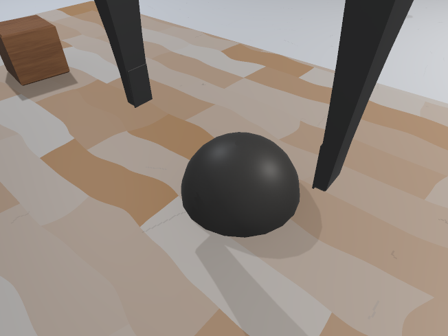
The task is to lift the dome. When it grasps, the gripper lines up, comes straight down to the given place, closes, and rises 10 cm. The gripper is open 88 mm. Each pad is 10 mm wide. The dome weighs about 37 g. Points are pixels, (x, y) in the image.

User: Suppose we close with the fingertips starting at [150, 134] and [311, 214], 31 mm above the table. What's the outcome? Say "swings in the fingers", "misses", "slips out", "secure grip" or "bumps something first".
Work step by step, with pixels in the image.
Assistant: Way in: clear.
Between the pads: nothing. They close 4 mm short of it.
Answer: misses
